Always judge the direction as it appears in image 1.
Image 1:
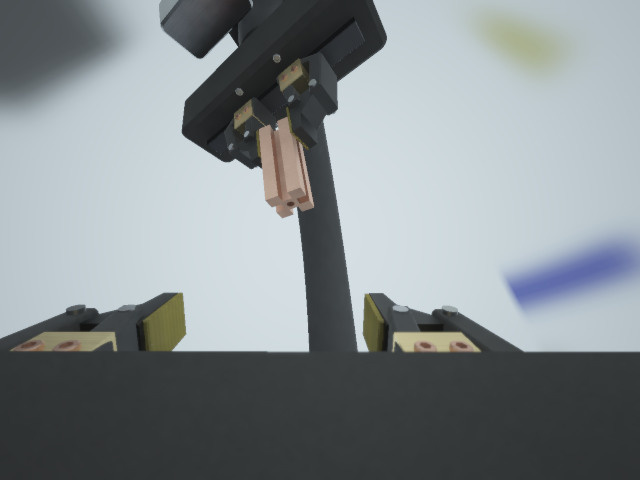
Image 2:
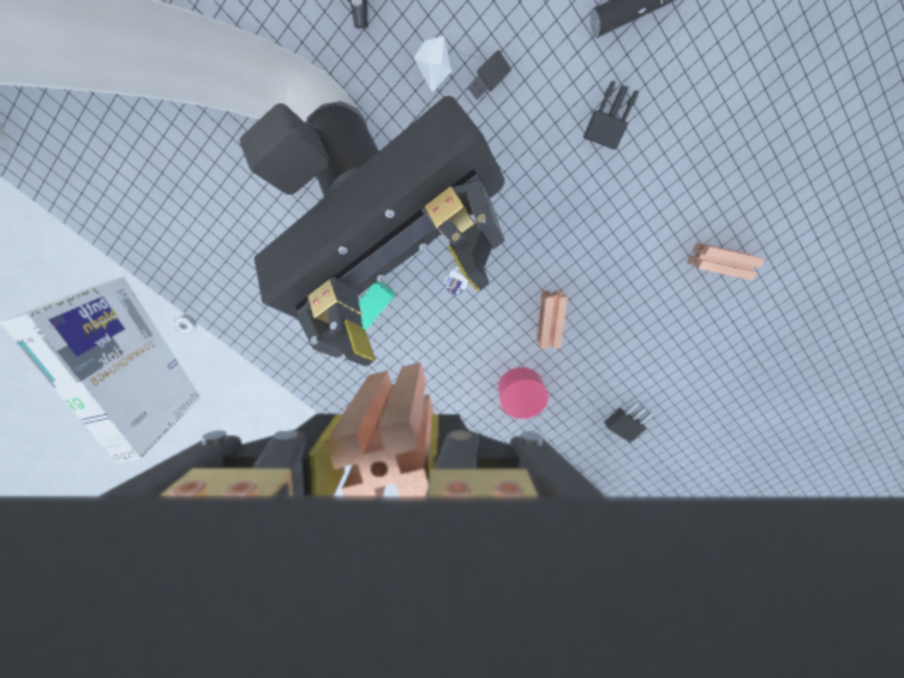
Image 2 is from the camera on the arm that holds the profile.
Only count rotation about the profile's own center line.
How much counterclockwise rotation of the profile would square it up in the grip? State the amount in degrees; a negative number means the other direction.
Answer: 14.6
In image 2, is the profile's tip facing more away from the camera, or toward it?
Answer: Away
